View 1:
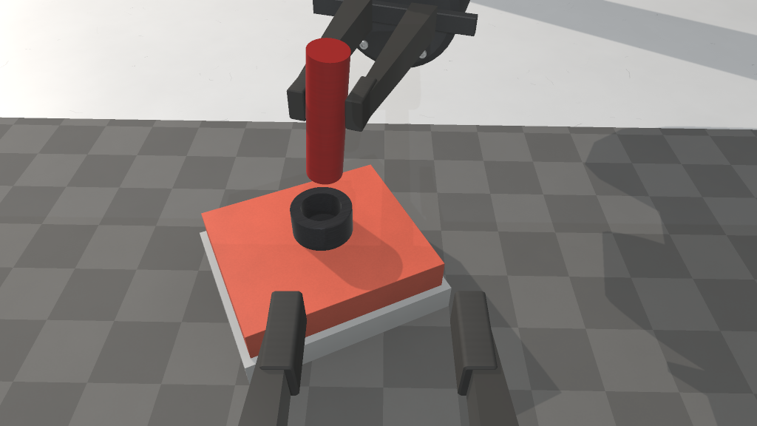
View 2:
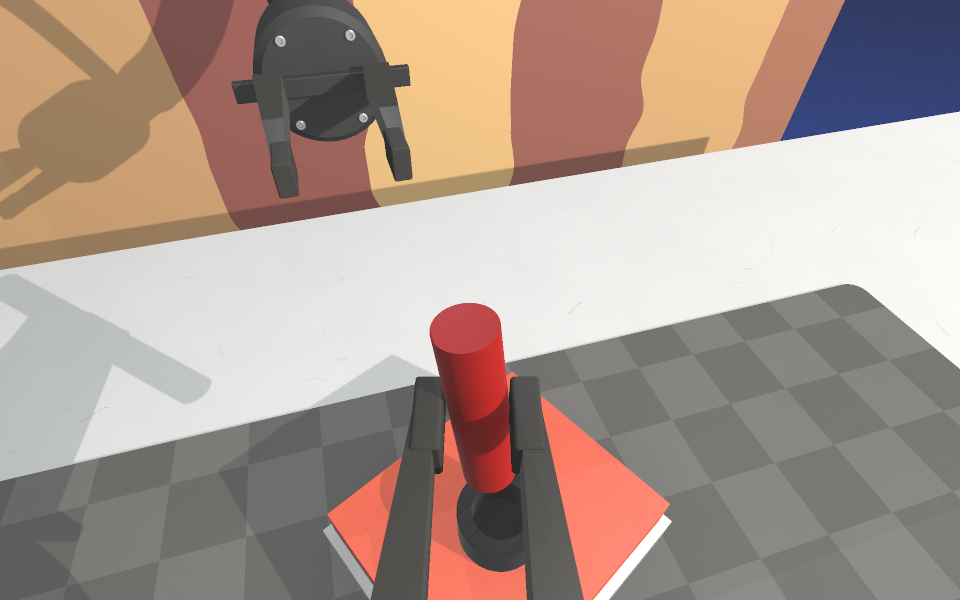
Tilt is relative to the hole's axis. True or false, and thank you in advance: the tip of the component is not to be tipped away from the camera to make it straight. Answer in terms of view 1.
True

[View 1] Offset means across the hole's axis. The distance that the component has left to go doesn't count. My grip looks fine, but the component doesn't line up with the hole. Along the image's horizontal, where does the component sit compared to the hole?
To the right of it.

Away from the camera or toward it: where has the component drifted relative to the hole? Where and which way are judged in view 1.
Toward it

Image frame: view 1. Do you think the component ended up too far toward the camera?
Yes

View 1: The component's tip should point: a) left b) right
b
